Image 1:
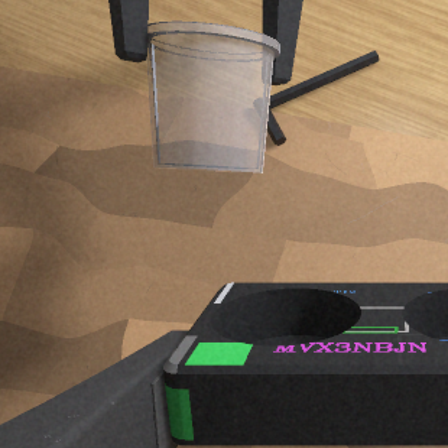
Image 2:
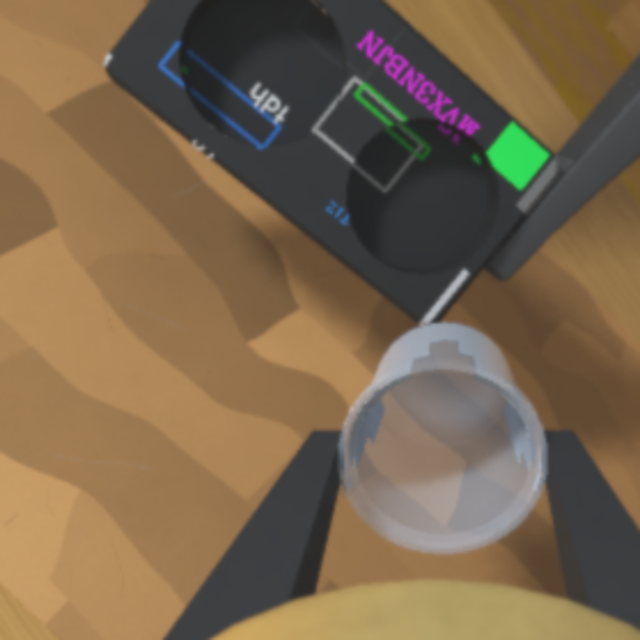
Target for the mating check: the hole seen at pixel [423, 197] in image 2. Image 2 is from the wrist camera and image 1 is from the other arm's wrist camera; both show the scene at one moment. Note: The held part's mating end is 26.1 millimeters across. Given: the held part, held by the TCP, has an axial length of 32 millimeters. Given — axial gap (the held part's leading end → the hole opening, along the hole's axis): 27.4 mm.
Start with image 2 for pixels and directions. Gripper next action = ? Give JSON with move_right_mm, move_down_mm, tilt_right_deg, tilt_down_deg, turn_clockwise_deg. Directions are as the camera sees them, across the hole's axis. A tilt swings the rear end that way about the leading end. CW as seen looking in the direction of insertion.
{"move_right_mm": 0.1, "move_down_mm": -34.7, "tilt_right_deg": 10, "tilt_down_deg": -7, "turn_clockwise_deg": 0}
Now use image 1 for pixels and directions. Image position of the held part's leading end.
(209, 170)
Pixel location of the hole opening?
(287, 313)
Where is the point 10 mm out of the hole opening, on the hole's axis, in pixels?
(285, 271)
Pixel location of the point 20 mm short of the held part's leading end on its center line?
(210, 88)
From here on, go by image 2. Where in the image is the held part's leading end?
(444, 388)
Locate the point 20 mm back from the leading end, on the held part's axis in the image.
(443, 431)
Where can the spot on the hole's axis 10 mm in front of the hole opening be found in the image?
(430, 199)
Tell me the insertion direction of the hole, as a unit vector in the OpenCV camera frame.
[-0.17, -0.19, 0.97]
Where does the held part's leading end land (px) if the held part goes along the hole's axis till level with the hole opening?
(424, 357)
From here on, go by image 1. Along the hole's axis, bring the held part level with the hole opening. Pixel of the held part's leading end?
(218, 274)
